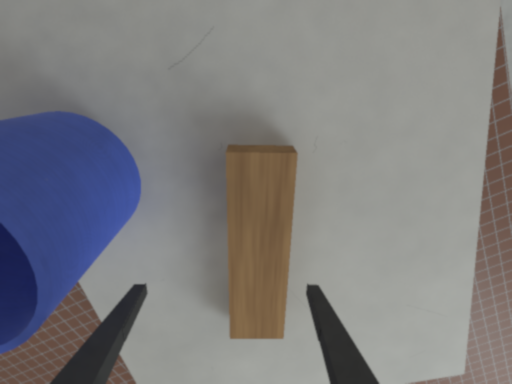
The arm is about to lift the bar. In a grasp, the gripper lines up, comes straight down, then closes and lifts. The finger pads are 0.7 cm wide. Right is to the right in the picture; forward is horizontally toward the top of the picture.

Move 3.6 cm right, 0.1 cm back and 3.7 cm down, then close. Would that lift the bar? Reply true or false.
true
